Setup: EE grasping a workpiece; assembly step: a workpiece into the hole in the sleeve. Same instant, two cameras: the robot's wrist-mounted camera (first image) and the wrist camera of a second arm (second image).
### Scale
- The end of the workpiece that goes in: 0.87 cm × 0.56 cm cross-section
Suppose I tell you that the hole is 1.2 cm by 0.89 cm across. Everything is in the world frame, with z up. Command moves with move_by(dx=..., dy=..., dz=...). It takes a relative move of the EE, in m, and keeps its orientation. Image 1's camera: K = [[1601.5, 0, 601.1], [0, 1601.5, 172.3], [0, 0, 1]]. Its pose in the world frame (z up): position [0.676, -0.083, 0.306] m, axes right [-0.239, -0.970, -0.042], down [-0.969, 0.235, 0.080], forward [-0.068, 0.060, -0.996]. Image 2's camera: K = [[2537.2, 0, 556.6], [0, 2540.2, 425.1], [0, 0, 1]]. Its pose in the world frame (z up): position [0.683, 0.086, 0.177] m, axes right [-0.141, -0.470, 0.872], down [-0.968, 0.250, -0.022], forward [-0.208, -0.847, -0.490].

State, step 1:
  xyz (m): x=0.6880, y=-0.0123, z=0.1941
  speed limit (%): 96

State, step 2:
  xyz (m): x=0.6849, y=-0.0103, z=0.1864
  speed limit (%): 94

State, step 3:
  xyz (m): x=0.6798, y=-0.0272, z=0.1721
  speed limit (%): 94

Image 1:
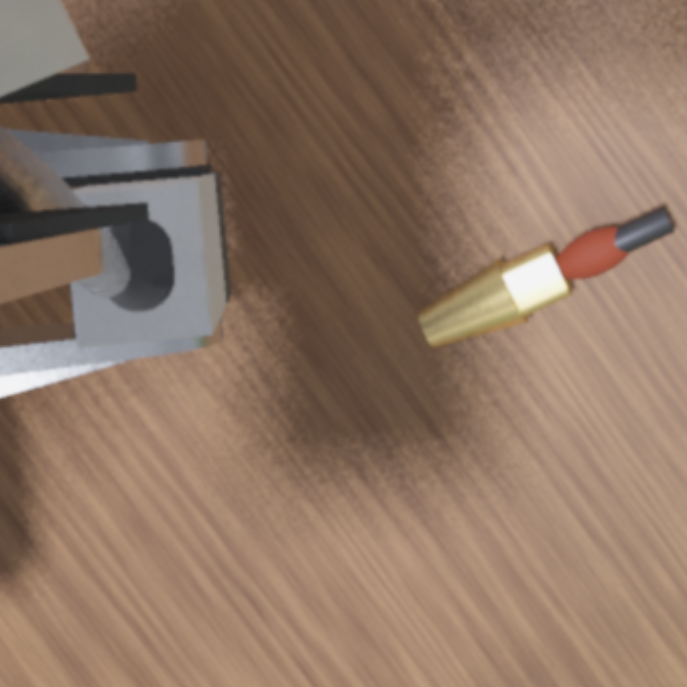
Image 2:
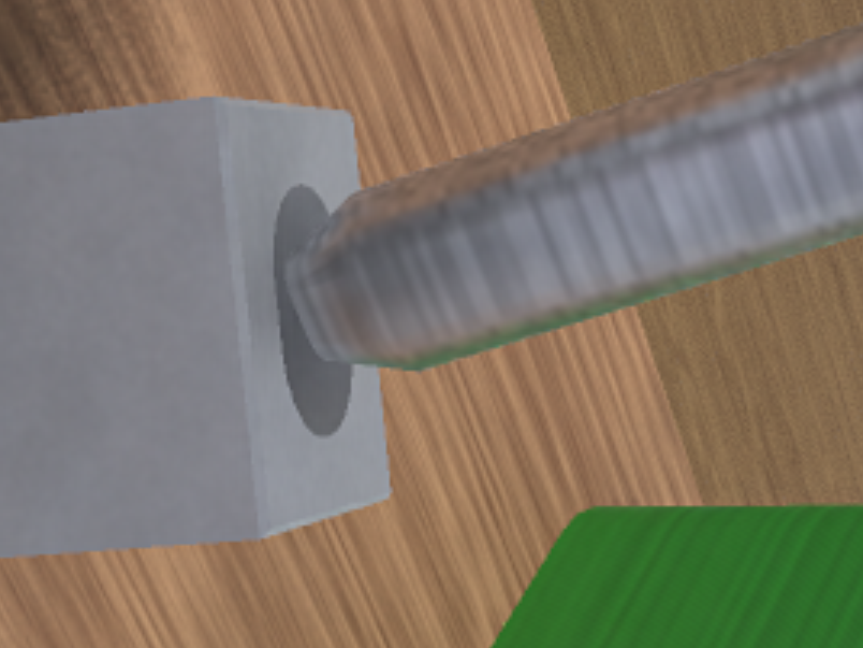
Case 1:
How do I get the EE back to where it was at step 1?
move_by(dx=0.0082, dy=0.0149, dz=0.0220)
